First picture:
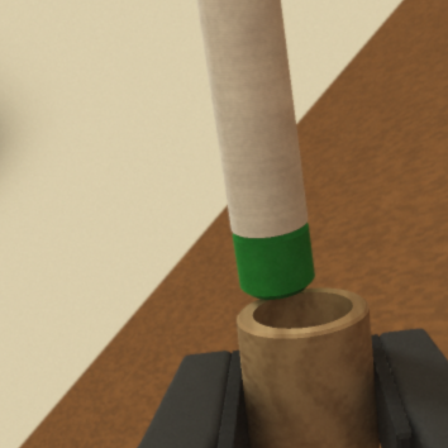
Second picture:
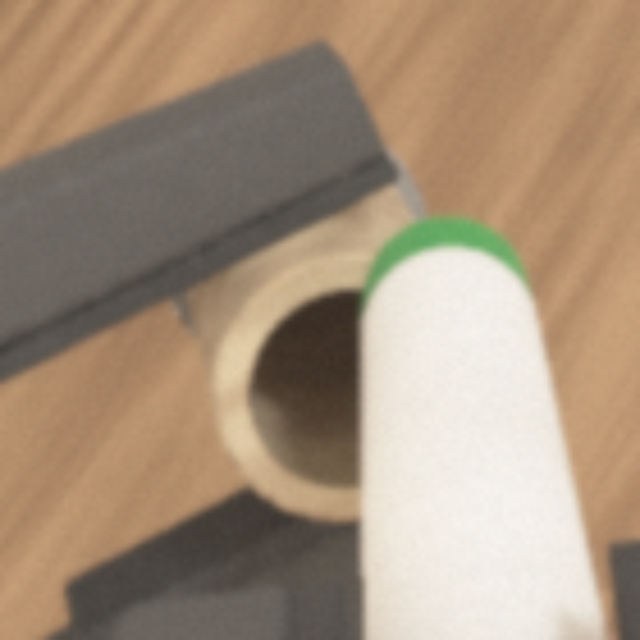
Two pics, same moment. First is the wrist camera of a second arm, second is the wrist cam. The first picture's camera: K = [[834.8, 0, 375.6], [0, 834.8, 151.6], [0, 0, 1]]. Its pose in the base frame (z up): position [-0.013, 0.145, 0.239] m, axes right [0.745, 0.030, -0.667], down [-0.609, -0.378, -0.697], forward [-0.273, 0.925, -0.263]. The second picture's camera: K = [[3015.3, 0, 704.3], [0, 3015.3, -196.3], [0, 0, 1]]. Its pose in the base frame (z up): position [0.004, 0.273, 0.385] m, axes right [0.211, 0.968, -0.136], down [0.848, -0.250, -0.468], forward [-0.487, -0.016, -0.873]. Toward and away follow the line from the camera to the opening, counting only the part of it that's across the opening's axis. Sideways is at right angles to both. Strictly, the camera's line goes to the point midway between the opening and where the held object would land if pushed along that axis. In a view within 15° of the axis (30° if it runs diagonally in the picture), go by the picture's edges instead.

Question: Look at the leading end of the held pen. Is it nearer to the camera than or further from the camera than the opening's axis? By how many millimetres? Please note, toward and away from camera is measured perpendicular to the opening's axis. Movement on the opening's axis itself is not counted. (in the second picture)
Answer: 3 mm nearer
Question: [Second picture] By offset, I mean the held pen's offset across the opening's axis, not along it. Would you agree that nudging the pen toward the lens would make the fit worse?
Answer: Yes
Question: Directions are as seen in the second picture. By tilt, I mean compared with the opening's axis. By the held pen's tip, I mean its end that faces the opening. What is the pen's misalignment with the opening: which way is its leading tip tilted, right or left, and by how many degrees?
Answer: Right, 6 degrees
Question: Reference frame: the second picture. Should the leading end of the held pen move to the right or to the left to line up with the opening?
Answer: Left
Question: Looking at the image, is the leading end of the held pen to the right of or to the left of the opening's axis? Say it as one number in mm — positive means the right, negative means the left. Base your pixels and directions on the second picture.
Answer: 8
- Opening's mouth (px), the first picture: [302, 309]
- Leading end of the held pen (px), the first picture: [278, 286]
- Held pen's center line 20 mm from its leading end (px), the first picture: [259, 150]
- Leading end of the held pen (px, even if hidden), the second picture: [445, 293]
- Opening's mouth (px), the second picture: [351, 388]
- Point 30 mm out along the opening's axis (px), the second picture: [411, 541]
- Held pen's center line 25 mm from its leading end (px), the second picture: [458, 409]
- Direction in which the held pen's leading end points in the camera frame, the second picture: [-0.11, -0.10, 0.99]
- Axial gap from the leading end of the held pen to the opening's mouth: 1 mm
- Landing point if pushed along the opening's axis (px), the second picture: [443, 290]
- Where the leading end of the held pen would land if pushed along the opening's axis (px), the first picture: [279, 292]
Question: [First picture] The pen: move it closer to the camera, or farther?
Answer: Closer
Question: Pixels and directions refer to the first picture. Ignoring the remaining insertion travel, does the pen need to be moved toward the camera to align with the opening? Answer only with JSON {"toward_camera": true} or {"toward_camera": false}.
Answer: {"toward_camera": true}
